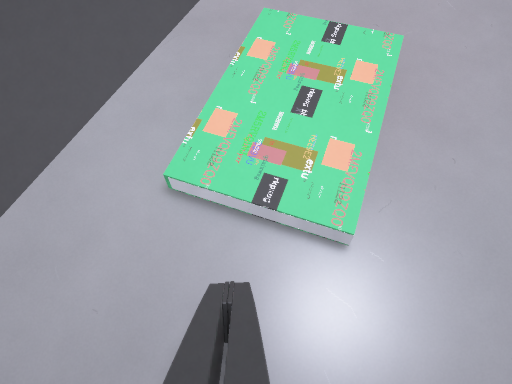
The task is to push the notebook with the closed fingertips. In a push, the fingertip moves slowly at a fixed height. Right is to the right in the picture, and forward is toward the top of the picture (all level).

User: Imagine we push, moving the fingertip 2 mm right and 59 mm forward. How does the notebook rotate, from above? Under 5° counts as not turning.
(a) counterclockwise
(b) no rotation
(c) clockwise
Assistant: c
